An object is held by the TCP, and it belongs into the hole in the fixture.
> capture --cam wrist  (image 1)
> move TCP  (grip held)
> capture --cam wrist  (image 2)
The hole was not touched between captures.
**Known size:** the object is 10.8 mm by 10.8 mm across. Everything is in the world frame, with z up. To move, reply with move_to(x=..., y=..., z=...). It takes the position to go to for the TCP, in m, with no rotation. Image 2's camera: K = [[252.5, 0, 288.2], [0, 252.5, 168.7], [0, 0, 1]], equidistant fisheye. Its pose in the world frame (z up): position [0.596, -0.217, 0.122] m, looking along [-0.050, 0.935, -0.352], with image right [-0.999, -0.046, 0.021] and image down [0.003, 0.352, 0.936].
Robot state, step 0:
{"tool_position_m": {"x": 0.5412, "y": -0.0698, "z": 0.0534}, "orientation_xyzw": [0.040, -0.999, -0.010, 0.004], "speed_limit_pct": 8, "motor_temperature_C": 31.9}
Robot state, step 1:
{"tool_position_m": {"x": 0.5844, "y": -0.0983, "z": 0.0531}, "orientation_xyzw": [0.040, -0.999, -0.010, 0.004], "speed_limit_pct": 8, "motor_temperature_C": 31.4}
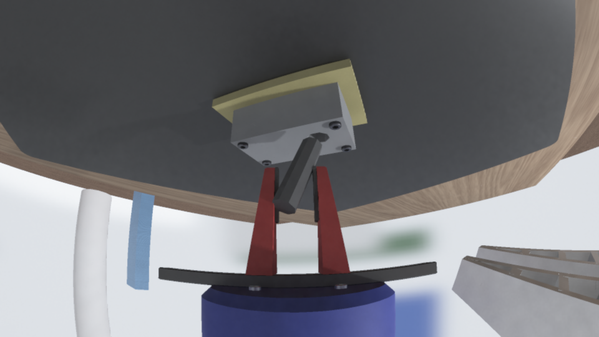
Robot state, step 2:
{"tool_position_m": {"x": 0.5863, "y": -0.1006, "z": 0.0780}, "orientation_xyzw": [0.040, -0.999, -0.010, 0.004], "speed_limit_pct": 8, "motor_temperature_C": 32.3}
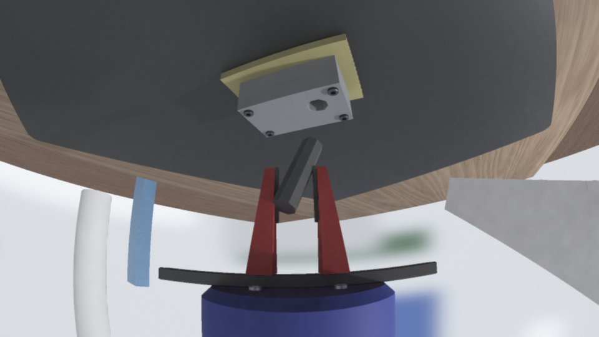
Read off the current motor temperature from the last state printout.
32.3 C
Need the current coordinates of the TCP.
{"x": 0.5863, "y": -0.1006, "z": 0.0780}
